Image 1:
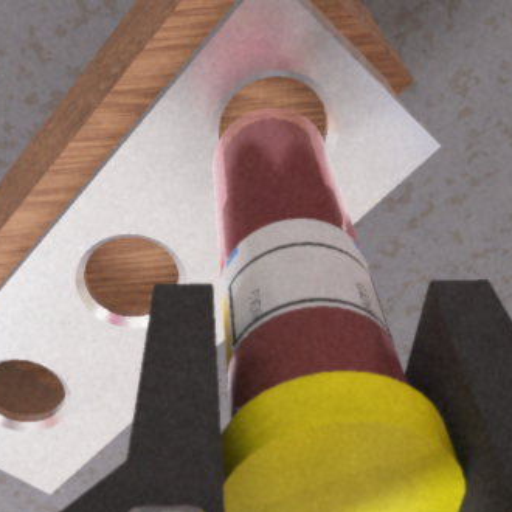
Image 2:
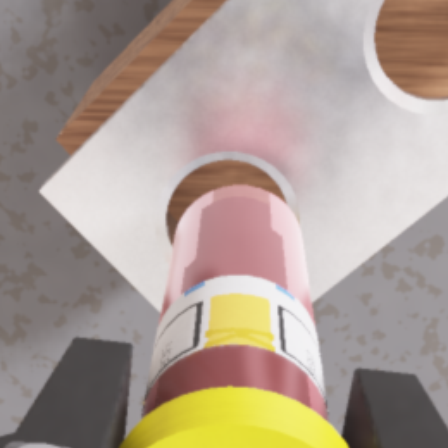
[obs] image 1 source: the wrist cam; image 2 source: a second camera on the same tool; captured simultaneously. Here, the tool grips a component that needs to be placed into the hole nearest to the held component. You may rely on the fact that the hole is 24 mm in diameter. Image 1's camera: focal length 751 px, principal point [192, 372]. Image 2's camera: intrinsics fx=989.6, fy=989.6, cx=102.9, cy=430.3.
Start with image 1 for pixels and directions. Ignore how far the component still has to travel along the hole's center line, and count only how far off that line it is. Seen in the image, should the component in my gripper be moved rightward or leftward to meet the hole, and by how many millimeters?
Rightward, 2.2 mm
